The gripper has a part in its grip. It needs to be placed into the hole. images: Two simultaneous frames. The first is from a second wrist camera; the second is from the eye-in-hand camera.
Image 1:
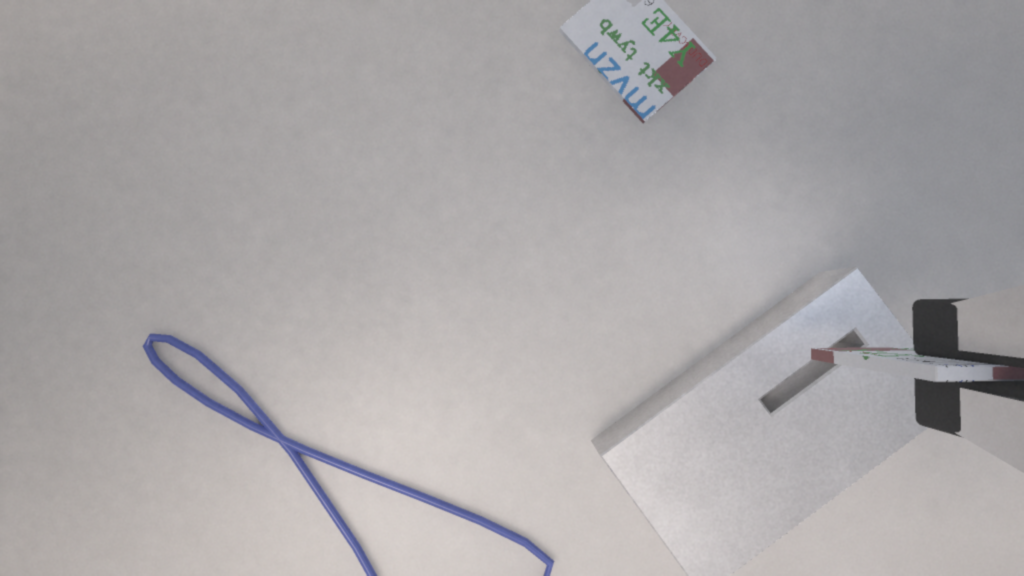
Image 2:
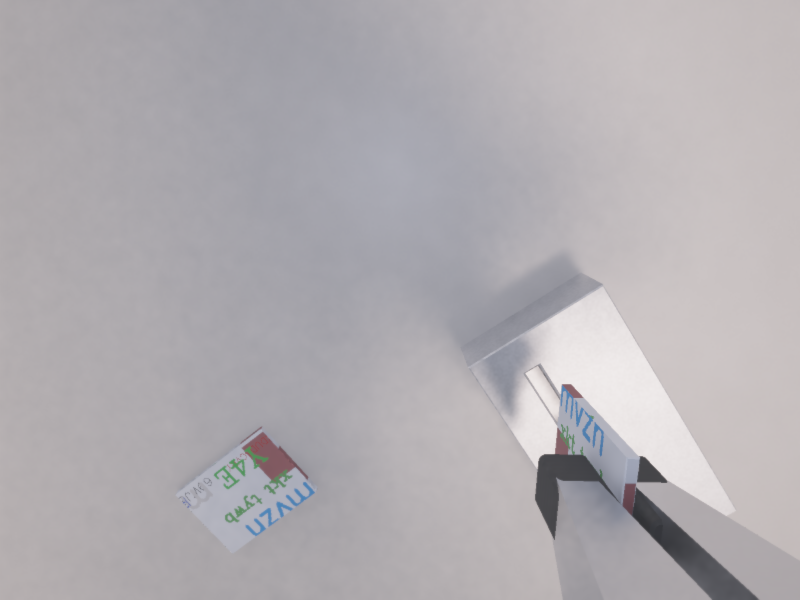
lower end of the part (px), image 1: (874, 352)
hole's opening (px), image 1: (813, 371)
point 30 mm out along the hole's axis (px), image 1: (904, 388)
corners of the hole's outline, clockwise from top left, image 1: (761, 399), (855, 330), (865, 344), (771, 413)
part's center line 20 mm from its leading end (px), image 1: (956, 363)
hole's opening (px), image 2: (559, 411)
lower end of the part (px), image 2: (560, 437)
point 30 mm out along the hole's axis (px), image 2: (603, 476)
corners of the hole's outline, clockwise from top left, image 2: (526, 374), (539, 365), (592, 448), (578, 455)
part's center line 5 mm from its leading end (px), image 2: (568, 448)
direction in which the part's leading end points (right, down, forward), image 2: [-0.02, -0.20, 0.98]
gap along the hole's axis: 1.85 cm
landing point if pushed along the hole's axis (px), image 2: (539, 402)
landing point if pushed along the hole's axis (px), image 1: (822, 347)
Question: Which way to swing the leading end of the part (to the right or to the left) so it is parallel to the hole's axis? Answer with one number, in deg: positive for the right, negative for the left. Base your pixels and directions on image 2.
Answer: 1
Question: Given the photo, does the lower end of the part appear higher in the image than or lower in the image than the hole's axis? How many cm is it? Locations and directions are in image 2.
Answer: 0.23 cm higher
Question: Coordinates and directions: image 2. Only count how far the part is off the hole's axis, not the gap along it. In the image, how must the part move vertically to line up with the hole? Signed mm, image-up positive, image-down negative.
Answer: -2.3 mm
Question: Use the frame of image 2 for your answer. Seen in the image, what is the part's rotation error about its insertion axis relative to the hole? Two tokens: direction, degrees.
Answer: clockwise 35
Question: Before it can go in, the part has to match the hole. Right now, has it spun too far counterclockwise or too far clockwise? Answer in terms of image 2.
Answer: clockwise
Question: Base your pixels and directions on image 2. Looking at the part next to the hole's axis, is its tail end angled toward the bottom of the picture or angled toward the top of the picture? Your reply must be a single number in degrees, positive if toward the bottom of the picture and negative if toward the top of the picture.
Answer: -1
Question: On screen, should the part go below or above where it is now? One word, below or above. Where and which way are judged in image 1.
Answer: below
